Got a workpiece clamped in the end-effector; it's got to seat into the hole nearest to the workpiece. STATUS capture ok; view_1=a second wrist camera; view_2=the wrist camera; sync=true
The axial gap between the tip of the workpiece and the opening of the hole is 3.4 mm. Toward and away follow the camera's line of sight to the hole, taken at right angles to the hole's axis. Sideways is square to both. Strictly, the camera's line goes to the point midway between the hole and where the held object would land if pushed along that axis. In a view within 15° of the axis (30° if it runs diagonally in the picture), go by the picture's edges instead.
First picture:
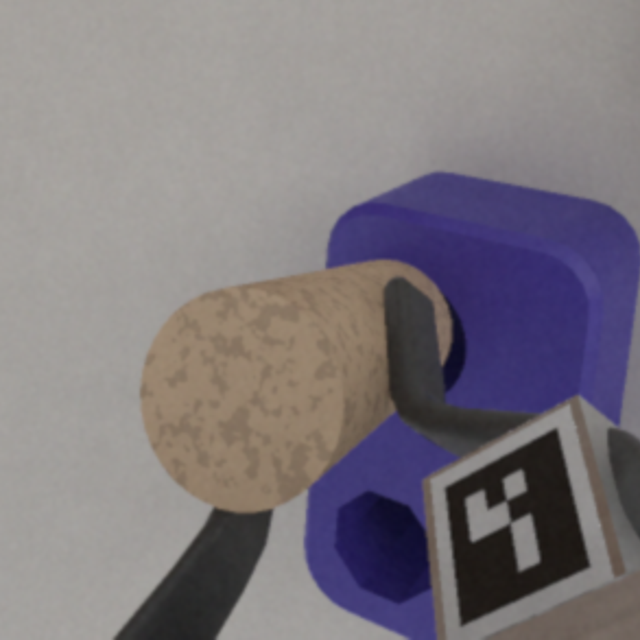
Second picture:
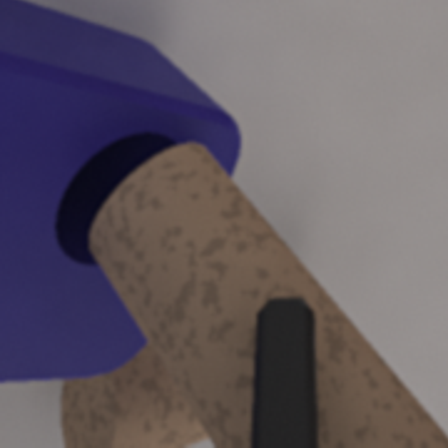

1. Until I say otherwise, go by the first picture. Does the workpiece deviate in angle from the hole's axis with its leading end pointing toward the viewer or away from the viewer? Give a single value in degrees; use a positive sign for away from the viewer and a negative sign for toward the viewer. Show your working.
If it were straight, the workpiece would be seen about 32° from end-on
It's seen about 15° from end-on
Its rear end leans 32 - 15 = 17° toward the viewer, so its leading end points away from the viewer
Answer: 17
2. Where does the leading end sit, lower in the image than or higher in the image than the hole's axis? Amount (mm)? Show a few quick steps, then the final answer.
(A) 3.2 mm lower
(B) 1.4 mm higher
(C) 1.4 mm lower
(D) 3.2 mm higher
Leading end at (385, 327), hole at (403, 338)
Gap along the axis ≈ 3.4 mm
Pushed straight in, it lands at (393, 321)
Its miss has a component of 19.5 px toward the top of the picture
Scale that way ≈ 6.09 px/mm
Offset = 19.5 / 6.09 = 3.2 mm
Answer: D
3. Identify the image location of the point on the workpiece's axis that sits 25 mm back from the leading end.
(343, 347)
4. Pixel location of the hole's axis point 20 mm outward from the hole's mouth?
(348, 381)
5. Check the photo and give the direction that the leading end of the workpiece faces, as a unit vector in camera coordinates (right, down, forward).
[0.29, 0.11, 0.95]
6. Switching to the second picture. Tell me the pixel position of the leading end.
(152, 200)
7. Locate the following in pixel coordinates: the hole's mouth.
(124, 198)
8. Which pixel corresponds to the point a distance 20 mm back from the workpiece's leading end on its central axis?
(230, 306)
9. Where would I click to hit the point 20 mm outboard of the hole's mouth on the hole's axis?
(187, 282)
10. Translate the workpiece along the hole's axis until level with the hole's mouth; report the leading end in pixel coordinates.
(143, 188)
